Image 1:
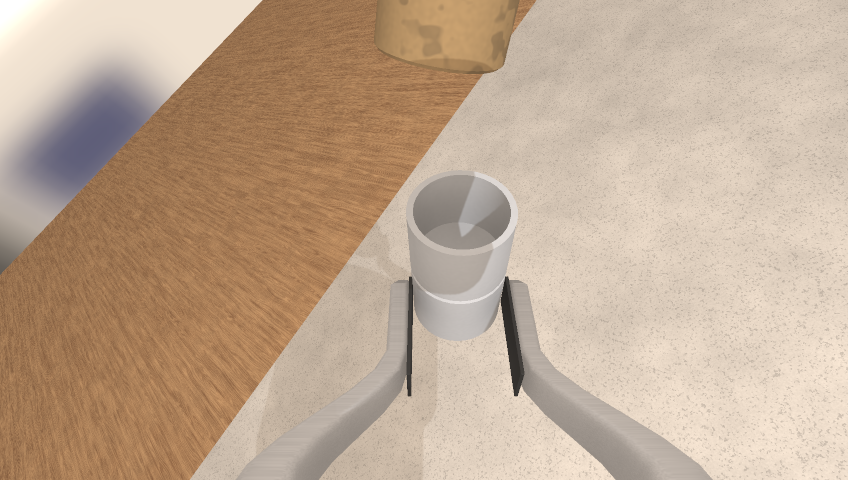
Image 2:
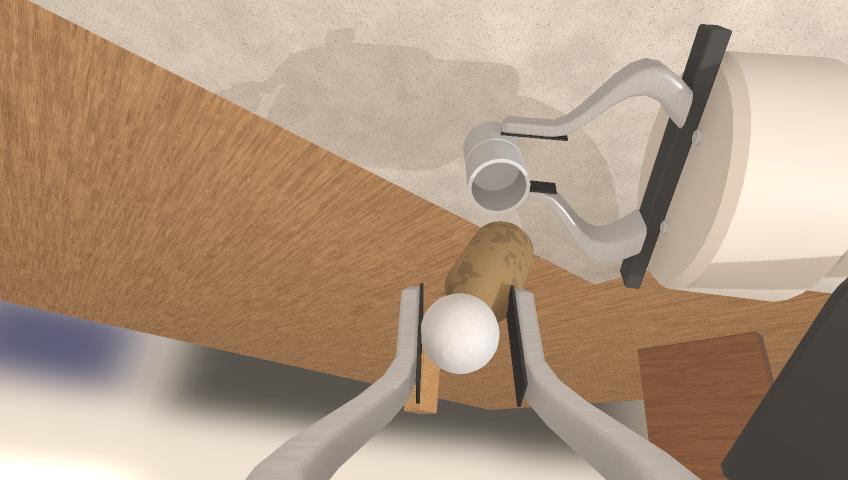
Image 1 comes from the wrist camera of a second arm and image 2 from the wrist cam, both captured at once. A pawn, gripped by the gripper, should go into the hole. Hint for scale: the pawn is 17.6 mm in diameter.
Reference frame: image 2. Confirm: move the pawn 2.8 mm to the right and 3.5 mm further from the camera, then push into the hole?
Not yet. That move goes the wrong way. Tilt the pawn's back end 15° to the right and 16° further from the camera, pivoting on its leading end. Shift the pawn 2.8 mm to the right and 3.5 mm nearer to the camera. Then guide it straight in.
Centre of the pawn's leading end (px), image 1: (438, 54)
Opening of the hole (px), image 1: (461, 209)
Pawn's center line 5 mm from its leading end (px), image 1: (445, 14)
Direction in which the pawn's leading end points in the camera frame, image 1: [-0.15, 0.82, 0.56]
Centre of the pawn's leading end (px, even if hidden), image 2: (502, 250)
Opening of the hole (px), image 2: (498, 187)
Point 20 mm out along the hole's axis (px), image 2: (505, 218)
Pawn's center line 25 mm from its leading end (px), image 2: (481, 290)
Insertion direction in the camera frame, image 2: [0.03, -0.56, 0.83]
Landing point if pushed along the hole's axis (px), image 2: (492, 198)
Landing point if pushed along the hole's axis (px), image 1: (438, 203)
